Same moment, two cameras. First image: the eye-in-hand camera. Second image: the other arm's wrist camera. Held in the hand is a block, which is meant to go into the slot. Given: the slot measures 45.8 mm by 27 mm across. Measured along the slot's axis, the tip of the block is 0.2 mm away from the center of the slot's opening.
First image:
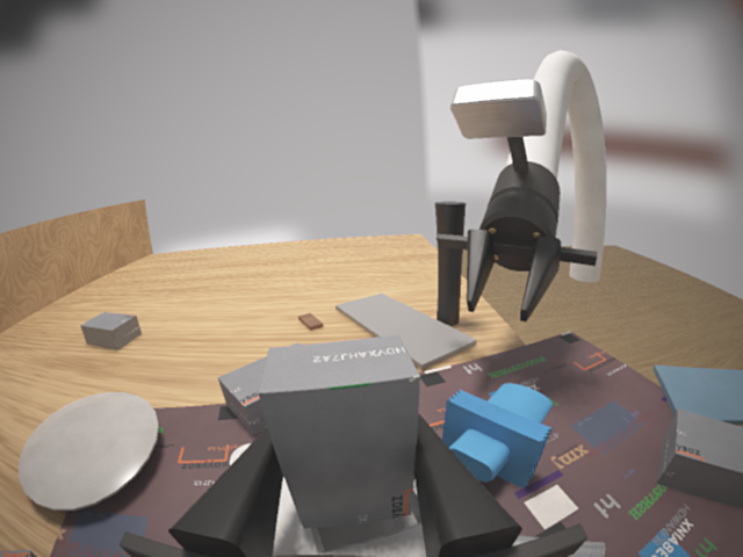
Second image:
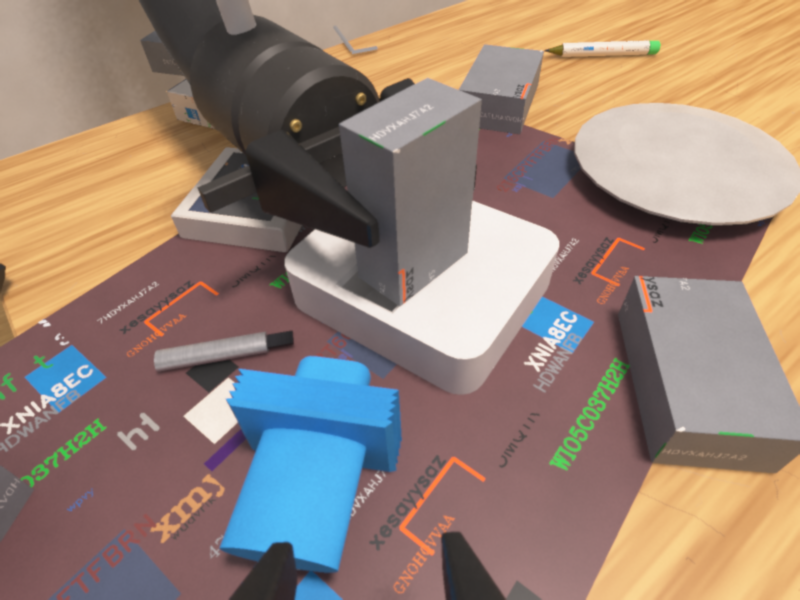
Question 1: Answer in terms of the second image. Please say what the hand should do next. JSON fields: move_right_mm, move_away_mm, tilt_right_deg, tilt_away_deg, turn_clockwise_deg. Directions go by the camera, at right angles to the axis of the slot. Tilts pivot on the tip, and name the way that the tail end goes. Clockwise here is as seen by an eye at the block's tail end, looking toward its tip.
{"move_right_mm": -8.0, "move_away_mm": 0.9, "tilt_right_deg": 0, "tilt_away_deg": 0, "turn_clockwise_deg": -10}

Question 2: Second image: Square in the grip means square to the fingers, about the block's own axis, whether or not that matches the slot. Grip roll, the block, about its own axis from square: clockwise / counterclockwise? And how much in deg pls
counterclockwise, 7°
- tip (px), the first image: (353, 500)
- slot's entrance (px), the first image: (367, 510)
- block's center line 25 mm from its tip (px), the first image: (349, 465)
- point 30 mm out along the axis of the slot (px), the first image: (363, 468)
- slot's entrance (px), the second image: (396, 264)
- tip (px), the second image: (414, 265)
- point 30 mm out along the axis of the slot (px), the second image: (393, 211)
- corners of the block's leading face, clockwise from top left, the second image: (358, 277), (426, 228), (467, 253), (400, 307)
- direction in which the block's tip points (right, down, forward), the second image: [0.03, 0.67, 0.75]
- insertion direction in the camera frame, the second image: [0.03, 0.67, 0.75]
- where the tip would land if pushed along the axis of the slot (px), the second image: (414, 265)
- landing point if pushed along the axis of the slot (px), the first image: (354, 500)
